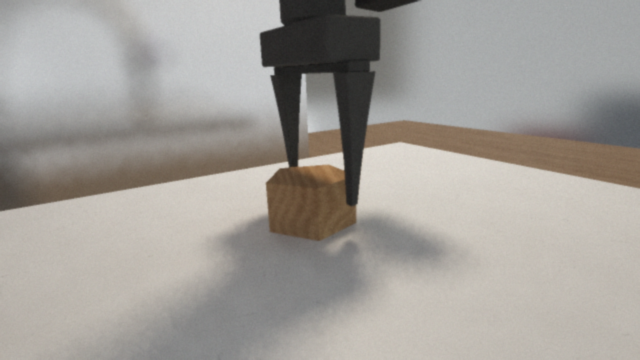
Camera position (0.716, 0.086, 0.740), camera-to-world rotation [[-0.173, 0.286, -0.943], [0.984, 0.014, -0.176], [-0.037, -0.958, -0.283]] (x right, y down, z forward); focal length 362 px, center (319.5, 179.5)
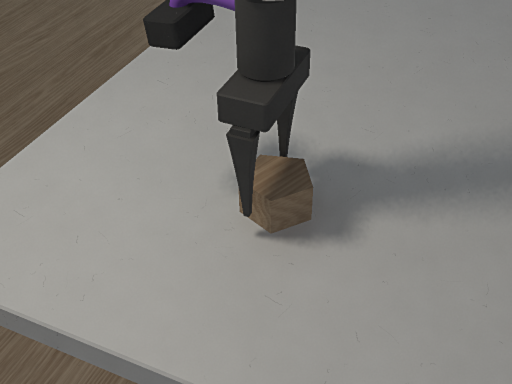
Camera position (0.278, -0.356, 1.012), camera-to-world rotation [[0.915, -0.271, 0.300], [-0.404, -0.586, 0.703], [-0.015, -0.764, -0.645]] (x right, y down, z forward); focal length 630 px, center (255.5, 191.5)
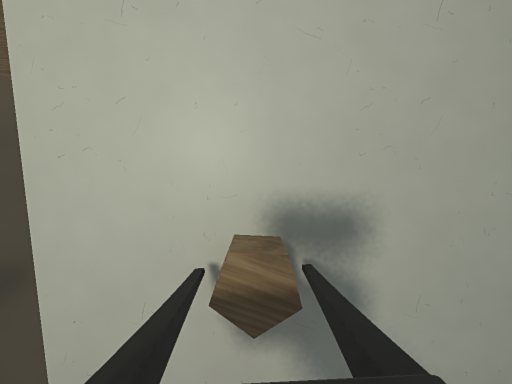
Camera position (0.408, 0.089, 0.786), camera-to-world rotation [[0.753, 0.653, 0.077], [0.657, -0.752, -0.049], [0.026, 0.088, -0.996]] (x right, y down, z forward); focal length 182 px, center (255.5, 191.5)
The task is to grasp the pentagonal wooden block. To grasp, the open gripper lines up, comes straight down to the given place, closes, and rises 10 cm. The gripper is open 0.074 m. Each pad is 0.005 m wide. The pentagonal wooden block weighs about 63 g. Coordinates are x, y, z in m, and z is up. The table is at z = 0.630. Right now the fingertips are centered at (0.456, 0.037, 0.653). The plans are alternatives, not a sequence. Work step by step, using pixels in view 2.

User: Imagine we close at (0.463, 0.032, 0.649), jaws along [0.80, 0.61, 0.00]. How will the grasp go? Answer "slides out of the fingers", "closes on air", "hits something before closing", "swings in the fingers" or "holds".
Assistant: Open fingertips: (256, 216) and (295, 168)
Their height above the table: 0.019 m
Way in: clear.
The fingers overlap it by 0.019 m from their tips.
Width at the pads: 0.059 m
Once gripped, the pads press on it about 20° from head-on.
Weight: about 63 g
Center of mass: (277, 192), 0.001 m horizontally from the middle of where it's gripped
The pads can hold that.
Answer: holds

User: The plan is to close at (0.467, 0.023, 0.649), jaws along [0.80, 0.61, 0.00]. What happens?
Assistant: Open fingertips: (265, 221) and (303, 173)
Their height above the table: 0.019 m
Way in: clear.
The fingers overlap it by 0.019 m from their tips.
Width at the pads: 0.064 m
Once gripped, the pads press on it head-on.
Weight: about 63 g
Center of mass: (277, 192), 0.009 m horizontally from the middle of where it's gripped
The pads can hold that.
Answer: It's held firmly, and lifts cleanly.

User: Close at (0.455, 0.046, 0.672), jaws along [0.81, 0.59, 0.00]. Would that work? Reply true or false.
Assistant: Open fingertips: (240, 188) and (281, 143)
Their height above the table: 0.042 m
Way in: clear.
Between the pads: nothing. They close 0.005 m short of it.
Answer: false

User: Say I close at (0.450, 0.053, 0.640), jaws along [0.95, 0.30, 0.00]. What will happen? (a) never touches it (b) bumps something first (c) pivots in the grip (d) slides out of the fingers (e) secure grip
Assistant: Open fingertips: (222, 207) and (283, 172)
Their height above the table: 0.010 m
Way in: clear.
The fingers overlap it by 0.028 m from their tips.
They meet a corner or a slope.
That's too steep for friction to hold.
Answer: d
